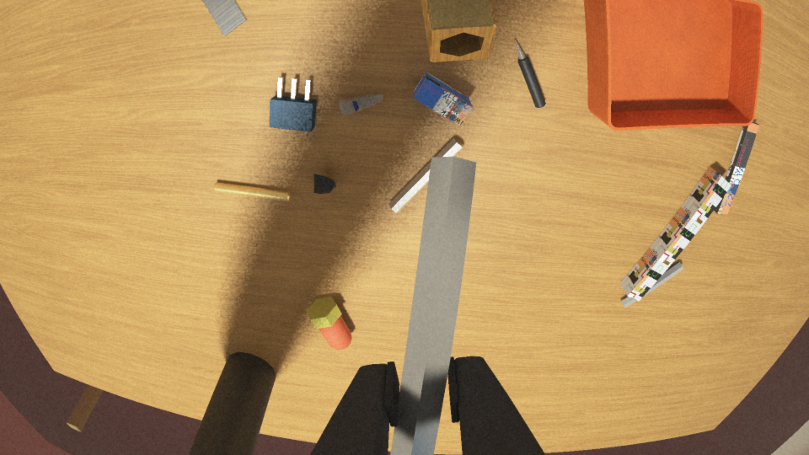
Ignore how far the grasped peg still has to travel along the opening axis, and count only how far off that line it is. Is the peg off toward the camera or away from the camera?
away from the camera
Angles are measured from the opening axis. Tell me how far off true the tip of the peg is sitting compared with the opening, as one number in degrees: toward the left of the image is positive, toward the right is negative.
-13°
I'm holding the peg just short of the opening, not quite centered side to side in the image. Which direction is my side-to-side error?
Leftward.
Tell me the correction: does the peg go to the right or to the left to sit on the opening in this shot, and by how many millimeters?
To the right, 6 millimeters
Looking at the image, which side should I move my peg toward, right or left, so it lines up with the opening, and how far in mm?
Right, 6 mm
